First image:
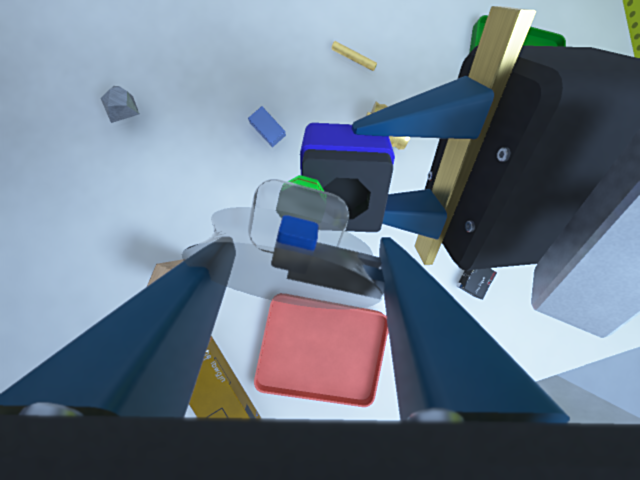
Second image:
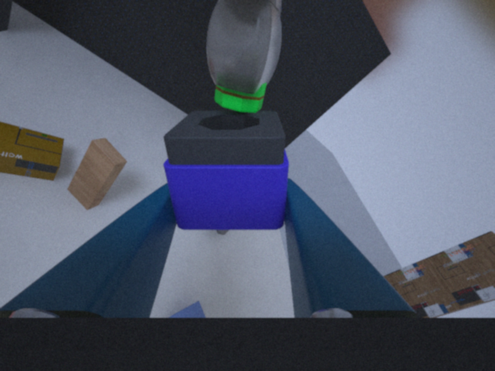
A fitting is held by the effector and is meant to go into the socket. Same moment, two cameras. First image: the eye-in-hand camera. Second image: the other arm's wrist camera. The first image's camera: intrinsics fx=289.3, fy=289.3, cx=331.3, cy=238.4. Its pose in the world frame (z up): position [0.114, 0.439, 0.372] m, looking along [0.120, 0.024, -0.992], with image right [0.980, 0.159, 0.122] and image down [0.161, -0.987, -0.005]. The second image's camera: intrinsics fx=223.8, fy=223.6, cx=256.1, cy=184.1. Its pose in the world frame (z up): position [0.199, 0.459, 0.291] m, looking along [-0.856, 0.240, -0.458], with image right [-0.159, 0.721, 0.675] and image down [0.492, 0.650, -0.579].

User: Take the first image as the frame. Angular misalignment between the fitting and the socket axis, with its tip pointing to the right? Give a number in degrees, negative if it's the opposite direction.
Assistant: -1

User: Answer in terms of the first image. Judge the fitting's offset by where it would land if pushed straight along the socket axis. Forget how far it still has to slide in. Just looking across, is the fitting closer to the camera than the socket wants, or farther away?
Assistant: closer

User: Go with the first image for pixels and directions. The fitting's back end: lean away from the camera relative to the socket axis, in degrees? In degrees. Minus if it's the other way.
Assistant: -12

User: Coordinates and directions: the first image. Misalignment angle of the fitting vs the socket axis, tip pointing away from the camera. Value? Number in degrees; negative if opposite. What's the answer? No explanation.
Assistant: +12
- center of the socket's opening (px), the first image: [344, 199]
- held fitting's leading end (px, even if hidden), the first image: [303, 197]
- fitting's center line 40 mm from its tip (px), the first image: [291, 257]
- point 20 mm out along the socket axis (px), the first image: [345, 234]
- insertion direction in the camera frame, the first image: [0.02, -0.67, 0.74]
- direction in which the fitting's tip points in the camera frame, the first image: [-0.01, -0.50, 0.86]
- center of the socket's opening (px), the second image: [229, 121]
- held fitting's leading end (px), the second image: [238, 105]
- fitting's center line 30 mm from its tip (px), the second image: [254, 5]
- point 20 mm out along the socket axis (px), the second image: [225, 46]
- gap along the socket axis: 0.0018 m
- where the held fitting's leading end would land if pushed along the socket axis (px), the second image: [238, 110]
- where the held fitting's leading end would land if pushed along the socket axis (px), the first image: [303, 194]
